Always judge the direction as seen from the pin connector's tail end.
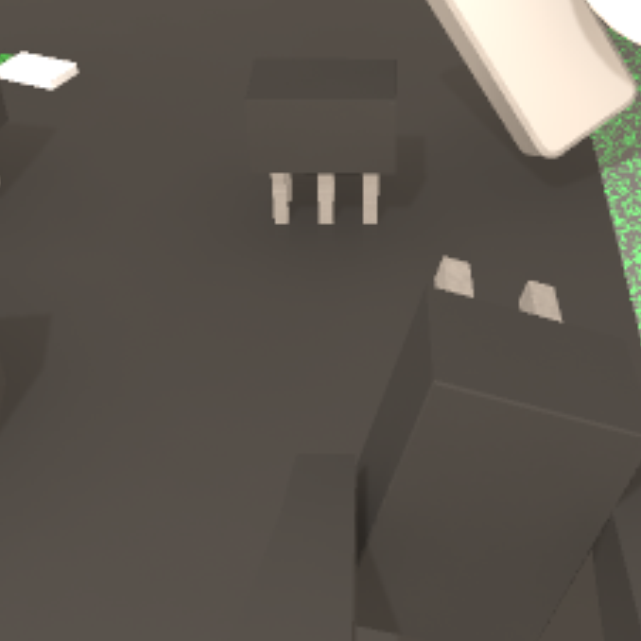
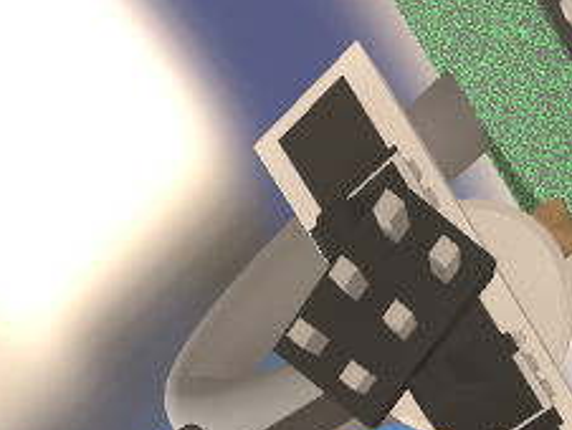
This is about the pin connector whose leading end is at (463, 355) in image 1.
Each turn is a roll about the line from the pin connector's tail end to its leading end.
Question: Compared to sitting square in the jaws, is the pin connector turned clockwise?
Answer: Yes

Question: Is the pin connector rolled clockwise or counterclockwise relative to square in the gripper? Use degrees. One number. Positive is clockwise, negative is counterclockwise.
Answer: 17

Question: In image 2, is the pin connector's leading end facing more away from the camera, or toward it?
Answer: Toward
